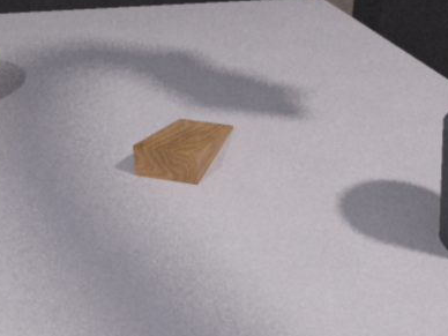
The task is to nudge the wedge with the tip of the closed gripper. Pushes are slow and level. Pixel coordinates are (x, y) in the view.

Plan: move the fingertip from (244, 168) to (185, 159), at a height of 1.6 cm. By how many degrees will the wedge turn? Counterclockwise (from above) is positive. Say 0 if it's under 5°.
-18
